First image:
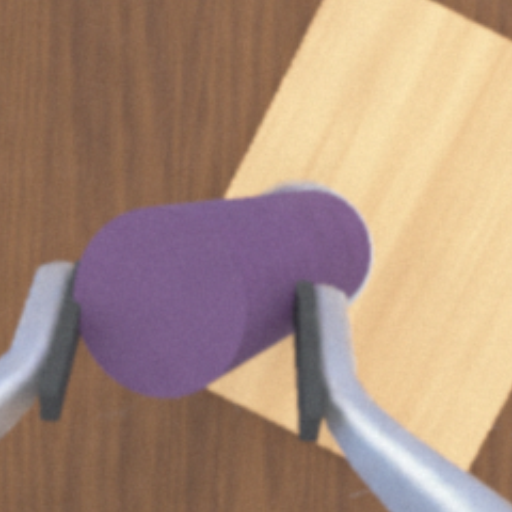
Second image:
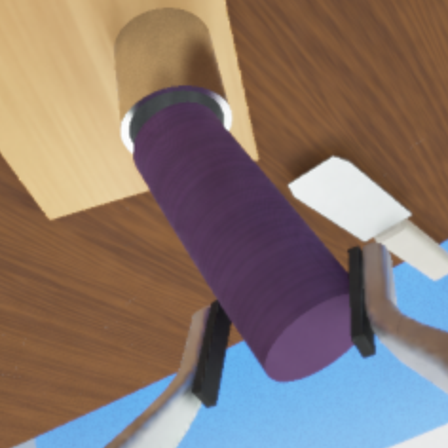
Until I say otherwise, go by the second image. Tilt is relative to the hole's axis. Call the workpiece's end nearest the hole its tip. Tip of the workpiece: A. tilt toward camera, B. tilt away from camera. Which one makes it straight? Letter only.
A
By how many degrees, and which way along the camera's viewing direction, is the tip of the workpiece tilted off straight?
10° away from the camera
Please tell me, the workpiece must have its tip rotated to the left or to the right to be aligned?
To the right.
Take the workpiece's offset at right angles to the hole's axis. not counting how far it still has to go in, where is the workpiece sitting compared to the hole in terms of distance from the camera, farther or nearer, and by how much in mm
farther, 1.9 mm
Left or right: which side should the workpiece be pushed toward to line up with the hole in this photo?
right
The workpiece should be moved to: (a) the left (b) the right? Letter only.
b
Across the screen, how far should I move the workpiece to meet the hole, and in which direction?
0.7 mm to the right
